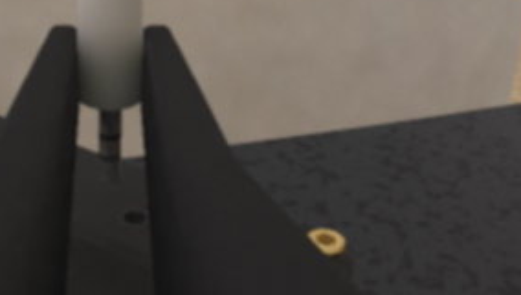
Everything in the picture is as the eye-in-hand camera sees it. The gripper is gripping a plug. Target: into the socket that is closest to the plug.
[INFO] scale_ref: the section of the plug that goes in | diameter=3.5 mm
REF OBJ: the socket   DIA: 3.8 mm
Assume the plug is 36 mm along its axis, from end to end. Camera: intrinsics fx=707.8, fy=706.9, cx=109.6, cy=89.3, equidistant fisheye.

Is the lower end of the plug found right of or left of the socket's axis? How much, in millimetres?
Left, 4.1 mm
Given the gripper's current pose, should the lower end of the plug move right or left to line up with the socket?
Right
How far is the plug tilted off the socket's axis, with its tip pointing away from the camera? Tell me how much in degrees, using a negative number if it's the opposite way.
0
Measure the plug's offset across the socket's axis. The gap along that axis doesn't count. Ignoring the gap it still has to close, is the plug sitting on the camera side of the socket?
Yes
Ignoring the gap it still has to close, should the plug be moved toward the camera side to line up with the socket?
No
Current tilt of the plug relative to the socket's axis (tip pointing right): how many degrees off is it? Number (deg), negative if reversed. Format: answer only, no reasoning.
0
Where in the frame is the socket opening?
(135, 217)
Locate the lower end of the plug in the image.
(109, 180)
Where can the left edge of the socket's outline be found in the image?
(123, 217)
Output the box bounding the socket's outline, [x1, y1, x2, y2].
[123, 211, 146, 224]
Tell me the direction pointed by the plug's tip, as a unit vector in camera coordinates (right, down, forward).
[0.00, 0.92, 0.39]
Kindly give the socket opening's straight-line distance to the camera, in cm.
11.7 cm
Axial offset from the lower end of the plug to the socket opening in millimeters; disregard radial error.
8.7 mm
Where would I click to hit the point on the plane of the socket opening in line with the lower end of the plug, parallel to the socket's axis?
(109, 227)
